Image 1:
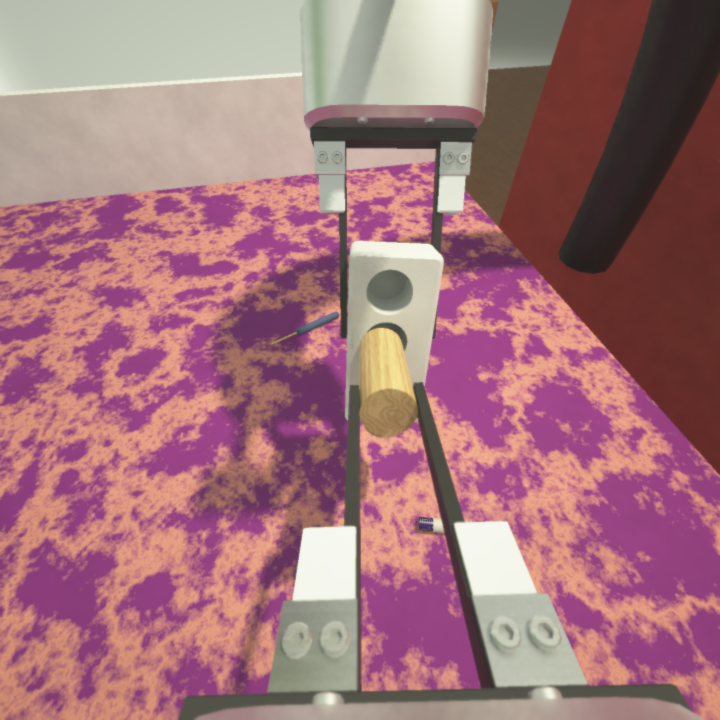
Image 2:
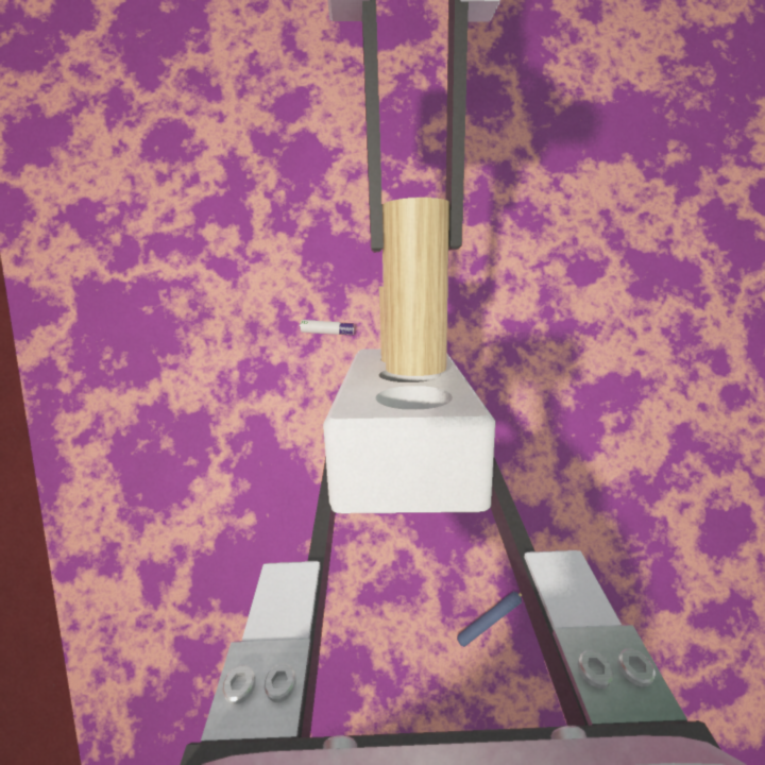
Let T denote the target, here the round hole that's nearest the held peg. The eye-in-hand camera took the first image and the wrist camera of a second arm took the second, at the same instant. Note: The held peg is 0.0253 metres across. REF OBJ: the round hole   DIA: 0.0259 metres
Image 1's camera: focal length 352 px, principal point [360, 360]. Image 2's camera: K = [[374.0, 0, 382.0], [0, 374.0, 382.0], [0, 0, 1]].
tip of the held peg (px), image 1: [380, 347]
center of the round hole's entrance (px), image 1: [385, 342]
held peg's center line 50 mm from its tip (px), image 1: [386, 395]
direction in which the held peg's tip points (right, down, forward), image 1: [0.00, -0.48, 0.88]
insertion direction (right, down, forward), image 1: [0.00, -0.48, 0.88]
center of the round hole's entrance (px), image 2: [409, 374]
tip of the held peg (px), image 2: [415, 368]
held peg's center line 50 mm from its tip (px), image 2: [415, 241]
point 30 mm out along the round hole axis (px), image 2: [408, 300]
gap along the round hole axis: 2 mm
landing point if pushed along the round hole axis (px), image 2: [416, 372]
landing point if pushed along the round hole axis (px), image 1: [380, 346]
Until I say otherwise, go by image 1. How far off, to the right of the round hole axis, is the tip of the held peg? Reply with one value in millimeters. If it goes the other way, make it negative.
-3
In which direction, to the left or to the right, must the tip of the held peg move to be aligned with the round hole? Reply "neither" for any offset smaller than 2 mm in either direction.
right
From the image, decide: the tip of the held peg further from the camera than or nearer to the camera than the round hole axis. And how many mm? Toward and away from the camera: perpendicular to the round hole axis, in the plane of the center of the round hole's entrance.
further, 2 mm
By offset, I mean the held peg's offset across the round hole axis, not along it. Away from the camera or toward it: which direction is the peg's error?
Away from the camera.
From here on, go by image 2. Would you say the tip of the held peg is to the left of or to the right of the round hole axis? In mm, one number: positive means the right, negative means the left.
+3
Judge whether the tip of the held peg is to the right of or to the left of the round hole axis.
right
